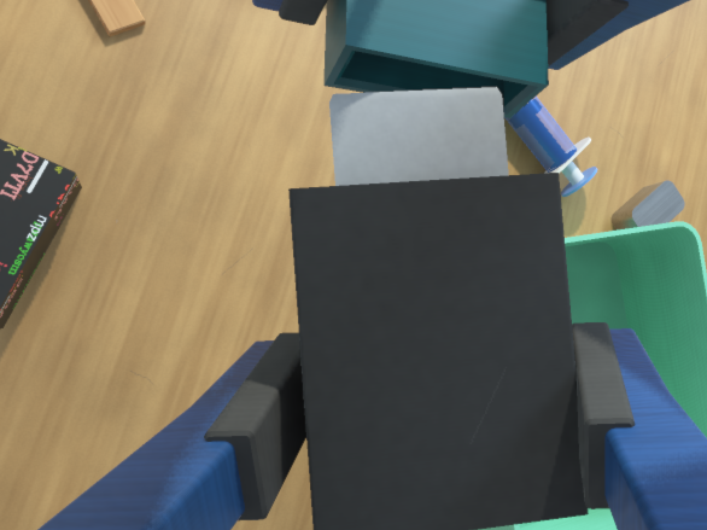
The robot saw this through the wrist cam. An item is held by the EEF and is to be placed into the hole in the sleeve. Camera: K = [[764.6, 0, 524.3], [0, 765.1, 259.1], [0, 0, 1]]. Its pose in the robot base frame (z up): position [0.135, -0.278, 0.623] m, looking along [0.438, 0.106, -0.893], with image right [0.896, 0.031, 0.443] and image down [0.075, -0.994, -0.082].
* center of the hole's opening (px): (437, 85)
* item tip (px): (416, 96)
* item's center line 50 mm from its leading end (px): (439, 395)
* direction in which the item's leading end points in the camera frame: [-0.08, -1.00, 0.04]
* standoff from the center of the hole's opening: 4 mm
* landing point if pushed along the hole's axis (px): (416, 72)
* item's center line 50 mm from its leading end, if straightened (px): (414, 399)
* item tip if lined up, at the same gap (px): (437, 108)
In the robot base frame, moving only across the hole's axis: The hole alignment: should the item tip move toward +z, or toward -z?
-z
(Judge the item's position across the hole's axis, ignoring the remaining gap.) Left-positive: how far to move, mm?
-4 mm
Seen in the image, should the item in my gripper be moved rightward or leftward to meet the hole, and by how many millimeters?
Rightward, 4 mm
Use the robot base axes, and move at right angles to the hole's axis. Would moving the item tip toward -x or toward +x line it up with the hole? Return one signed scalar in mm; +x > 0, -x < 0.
5
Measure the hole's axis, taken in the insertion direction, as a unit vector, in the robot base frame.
[0.00, 0.99, -0.13]
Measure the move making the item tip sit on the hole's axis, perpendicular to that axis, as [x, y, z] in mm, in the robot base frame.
[4.9, -0.4, -3.2]
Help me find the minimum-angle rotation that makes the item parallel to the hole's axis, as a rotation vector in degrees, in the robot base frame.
[-8, -1, -8]
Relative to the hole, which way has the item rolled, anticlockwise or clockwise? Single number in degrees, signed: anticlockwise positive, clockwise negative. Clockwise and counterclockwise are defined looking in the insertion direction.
18.1
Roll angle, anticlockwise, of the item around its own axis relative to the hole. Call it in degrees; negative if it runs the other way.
18.1
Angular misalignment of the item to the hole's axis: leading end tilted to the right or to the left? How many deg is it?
left, 4.6°
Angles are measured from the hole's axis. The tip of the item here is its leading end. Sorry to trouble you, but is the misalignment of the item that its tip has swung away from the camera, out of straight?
No
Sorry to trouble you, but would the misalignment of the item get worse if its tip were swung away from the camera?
No
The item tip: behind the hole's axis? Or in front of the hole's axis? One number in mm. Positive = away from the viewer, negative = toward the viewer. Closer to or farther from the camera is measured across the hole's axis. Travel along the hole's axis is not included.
-5
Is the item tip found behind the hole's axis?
no
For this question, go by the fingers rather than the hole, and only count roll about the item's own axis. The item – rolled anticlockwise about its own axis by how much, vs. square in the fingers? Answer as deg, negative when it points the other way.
-9.5
